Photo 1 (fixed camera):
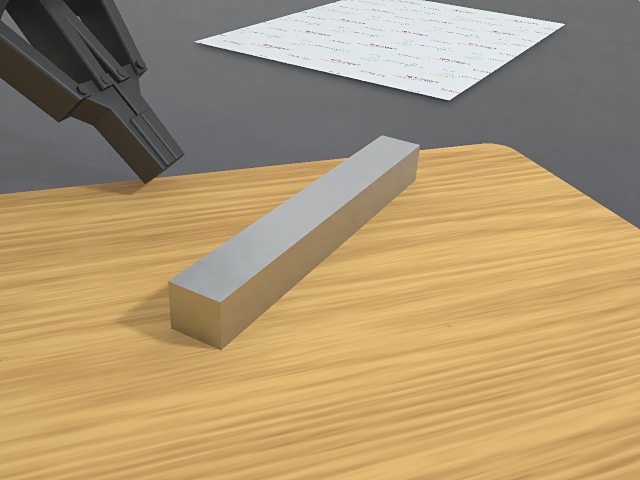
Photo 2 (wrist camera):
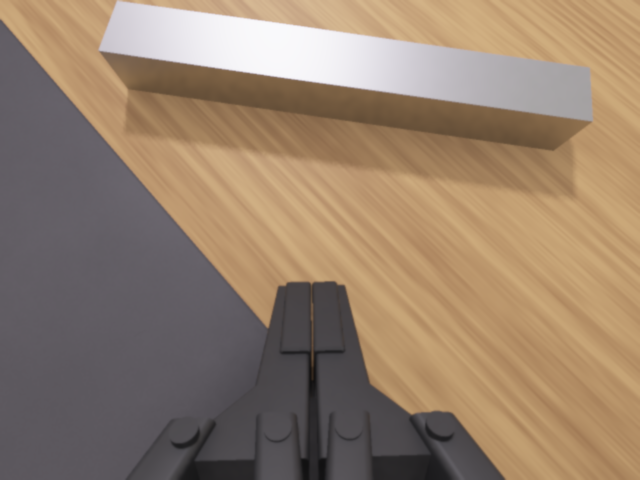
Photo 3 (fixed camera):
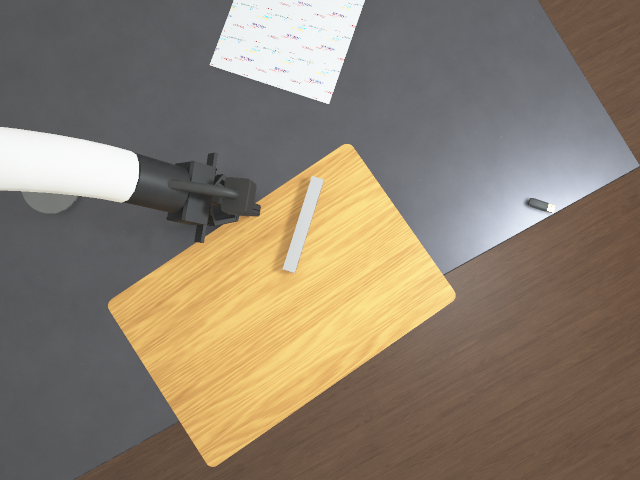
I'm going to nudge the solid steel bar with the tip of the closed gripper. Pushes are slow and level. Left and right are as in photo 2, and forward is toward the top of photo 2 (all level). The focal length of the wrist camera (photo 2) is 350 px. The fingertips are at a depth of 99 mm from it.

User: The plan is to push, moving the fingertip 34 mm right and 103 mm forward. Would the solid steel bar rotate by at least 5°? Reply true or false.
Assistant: true
